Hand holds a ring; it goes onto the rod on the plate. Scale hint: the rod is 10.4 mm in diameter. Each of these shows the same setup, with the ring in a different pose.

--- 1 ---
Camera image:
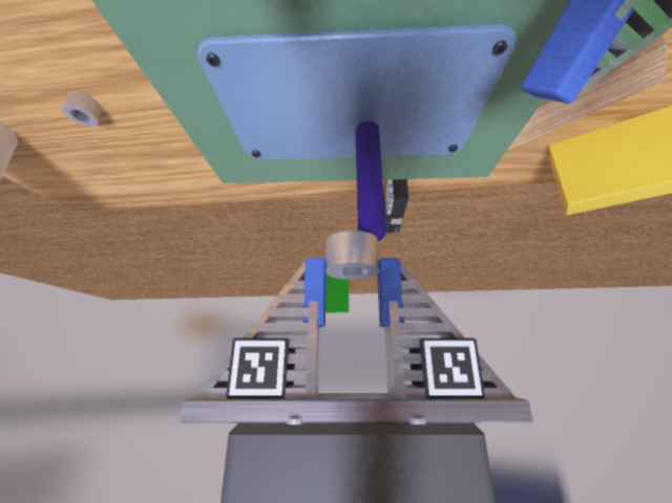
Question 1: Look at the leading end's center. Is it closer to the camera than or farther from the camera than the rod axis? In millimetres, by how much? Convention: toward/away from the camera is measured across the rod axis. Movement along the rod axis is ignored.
0 mm
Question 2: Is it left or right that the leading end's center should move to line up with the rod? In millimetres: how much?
right, 8 mm
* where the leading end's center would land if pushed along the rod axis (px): (351, 240)
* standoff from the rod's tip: 0 mm

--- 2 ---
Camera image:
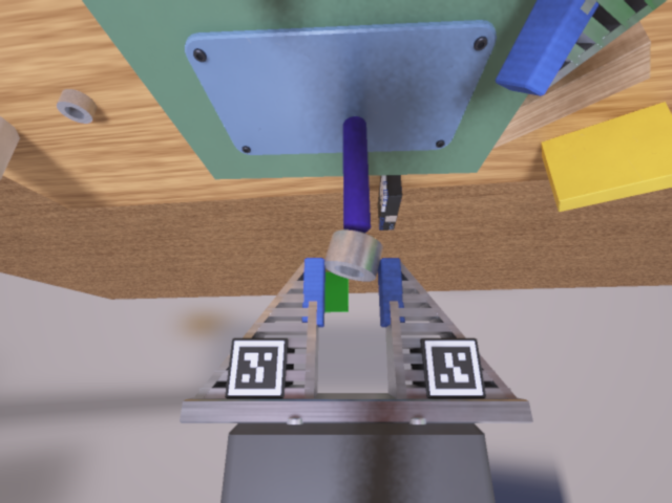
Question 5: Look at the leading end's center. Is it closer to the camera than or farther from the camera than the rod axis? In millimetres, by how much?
0 mm
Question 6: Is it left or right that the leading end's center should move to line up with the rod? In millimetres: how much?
0 mm
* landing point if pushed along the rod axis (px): (357, 232)
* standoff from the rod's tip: 4 mm

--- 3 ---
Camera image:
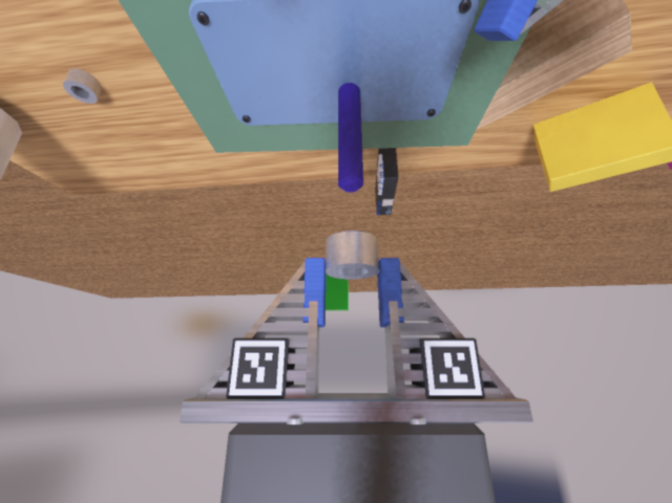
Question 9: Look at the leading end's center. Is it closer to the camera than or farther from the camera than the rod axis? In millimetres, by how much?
0 mm
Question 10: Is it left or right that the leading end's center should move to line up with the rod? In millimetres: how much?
0 mm
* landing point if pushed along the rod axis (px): (350, 188)
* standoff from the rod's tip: 23 mm

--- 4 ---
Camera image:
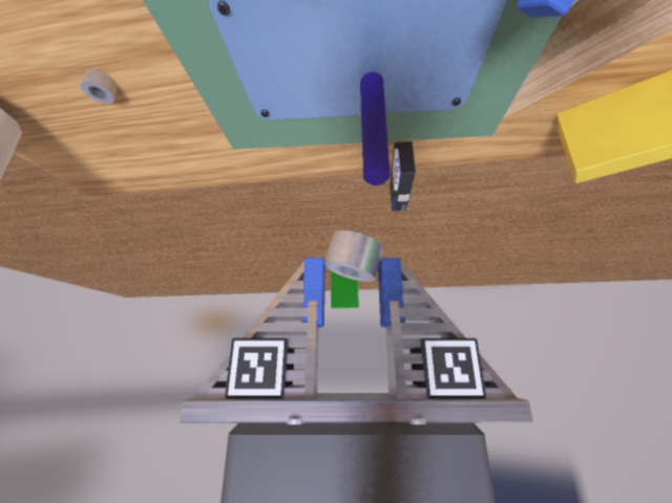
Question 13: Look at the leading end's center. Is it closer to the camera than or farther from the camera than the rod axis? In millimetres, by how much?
farther, 3 mm
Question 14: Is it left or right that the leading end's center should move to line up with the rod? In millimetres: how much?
right, 8 mm
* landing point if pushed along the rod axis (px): (356, 187)
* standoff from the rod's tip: 24 mm

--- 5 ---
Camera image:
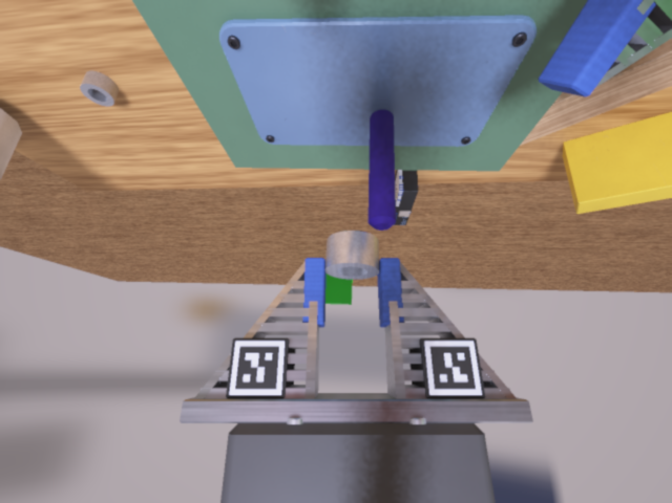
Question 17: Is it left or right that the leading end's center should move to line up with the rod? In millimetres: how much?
right, 11 mm
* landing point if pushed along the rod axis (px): (353, 226)
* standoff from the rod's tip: 6 mm

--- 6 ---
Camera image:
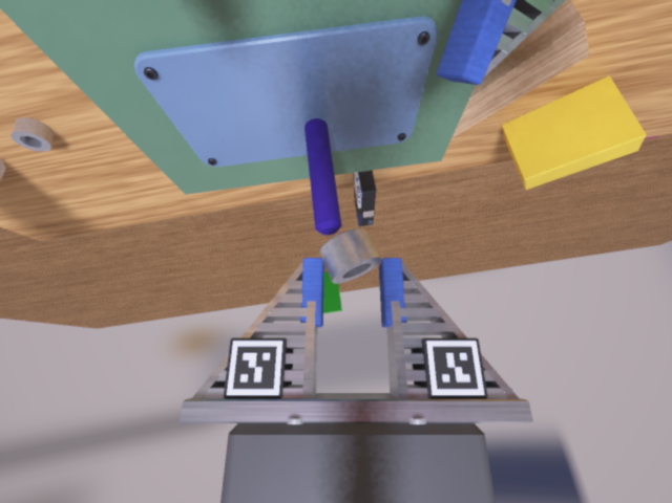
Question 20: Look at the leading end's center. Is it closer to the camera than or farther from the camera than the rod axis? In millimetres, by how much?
closer, 2 mm
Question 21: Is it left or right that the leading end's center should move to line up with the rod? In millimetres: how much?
left, 5 mm
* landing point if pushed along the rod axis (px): (341, 227)
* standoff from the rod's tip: 6 mm

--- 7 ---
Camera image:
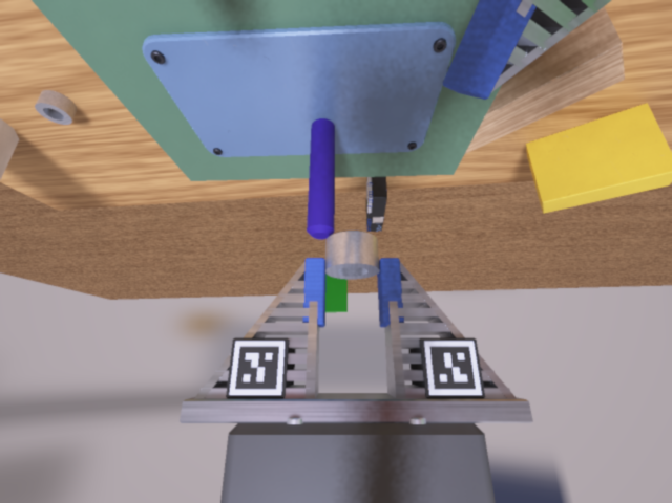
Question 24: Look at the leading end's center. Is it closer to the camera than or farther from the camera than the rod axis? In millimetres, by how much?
0 mm
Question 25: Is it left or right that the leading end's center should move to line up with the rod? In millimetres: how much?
left, 12 mm
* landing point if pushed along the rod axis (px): (351, 236)
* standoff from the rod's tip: 2 mm

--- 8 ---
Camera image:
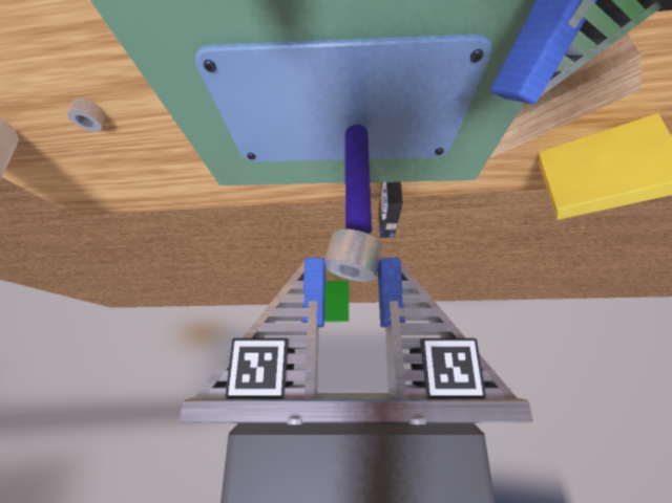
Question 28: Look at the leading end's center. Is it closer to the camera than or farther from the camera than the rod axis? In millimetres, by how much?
closer, 3 mm
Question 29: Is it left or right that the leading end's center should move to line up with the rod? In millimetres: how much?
right, 1 mm
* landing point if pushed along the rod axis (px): (357, 232)
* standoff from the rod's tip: 4 mm
